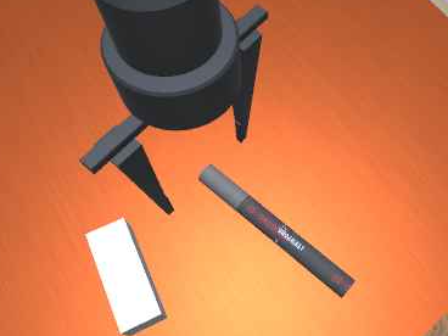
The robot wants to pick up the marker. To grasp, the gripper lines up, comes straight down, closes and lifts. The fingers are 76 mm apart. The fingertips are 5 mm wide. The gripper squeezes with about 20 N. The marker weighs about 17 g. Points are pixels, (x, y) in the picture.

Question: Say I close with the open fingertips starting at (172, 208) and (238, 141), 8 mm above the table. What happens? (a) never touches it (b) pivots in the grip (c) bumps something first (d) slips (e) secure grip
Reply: e
